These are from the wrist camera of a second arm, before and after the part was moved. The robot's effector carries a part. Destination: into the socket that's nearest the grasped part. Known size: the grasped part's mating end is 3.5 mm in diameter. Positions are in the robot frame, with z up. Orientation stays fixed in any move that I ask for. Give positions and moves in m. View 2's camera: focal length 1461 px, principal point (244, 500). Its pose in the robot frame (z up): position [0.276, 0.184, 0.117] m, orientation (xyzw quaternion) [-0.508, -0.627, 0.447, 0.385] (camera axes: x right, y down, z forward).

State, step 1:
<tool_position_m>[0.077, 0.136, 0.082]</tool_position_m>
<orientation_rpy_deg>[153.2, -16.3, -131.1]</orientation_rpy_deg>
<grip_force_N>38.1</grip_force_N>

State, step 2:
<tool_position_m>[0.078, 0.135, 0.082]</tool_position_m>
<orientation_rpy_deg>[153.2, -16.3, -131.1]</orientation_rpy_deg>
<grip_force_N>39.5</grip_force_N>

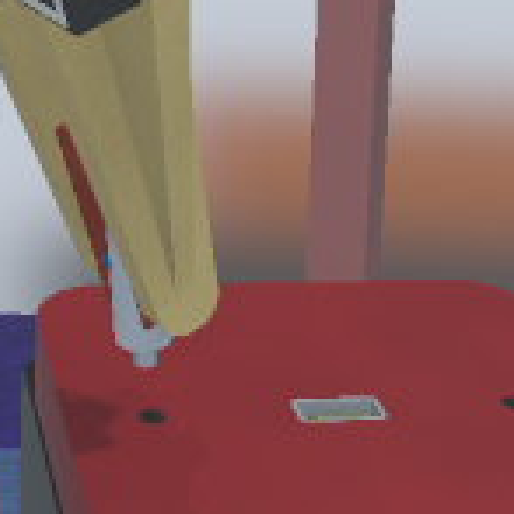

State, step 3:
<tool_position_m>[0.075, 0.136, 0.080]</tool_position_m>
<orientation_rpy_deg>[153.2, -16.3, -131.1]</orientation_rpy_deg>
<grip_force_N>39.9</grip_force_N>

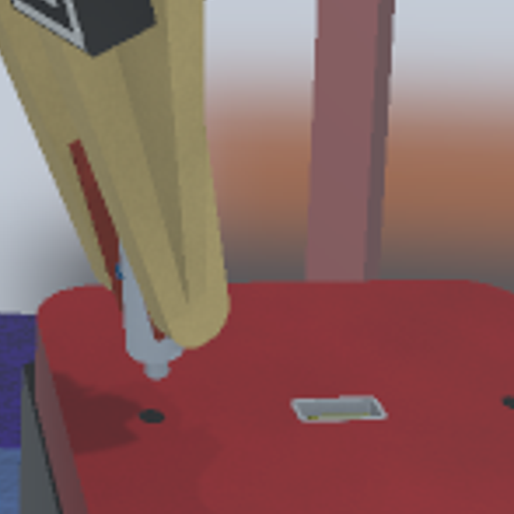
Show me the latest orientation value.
[153.2, -16.3, -131.1]

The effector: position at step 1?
[0.077, 0.136, 0.082]
